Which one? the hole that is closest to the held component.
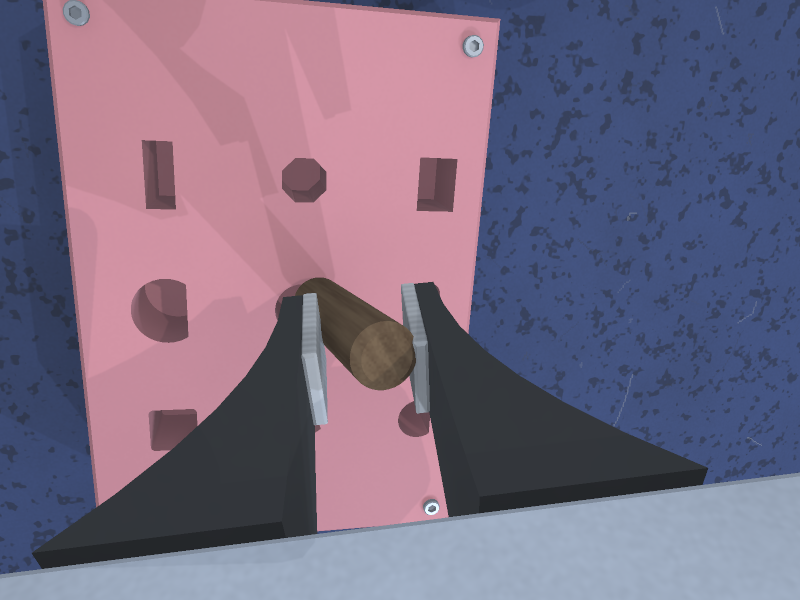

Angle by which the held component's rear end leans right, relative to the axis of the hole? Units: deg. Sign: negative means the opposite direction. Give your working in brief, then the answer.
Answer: Tip at [317, 301]
30 mm back along its center line: [358, 335]
If it were straight, that would be at [331, 359]
The difference has a component of 31.5 px right
At about 6.15 px/mm, that's 31.5 / 6.15 = 5.1 mm
Its rear end leans asin(5.1 / 30) = 10° that way, so its tip points left
Answer: +10
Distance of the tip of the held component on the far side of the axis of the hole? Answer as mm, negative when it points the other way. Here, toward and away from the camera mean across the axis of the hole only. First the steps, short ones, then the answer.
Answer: Tip at [317, 301], hole at [302, 310]
Gap along the axis ≈ 2.7 mm
Pushed straight in, it lands at [316, 297]
Its miss has a component of 10.0 px to the near side
Scale that way ≈ 4.46 px/mm
Offset = 10.0 / 4.46 = 2.2 mm
Answer: -2.2
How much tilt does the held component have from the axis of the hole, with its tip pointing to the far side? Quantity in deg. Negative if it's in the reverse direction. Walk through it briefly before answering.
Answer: Tip at [317, 301]
30 mm back along its center line: [358, 335]
If it were straight, that would be at [331, 359]
The difference has a component of 16.4 px to the near side
At about 5.62 px/mm, that's 16.4 / 5.62 = 2.9 mm
Its rear end leans asin(2.9 / 30) = 6° that way, so its tip points to the far side
Answer: +6
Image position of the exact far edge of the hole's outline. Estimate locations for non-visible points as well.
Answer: [307, 334]
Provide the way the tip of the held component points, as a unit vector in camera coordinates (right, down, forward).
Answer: [-0.35, -0.18, 0.92]
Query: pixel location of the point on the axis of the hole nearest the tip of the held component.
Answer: [303, 314]
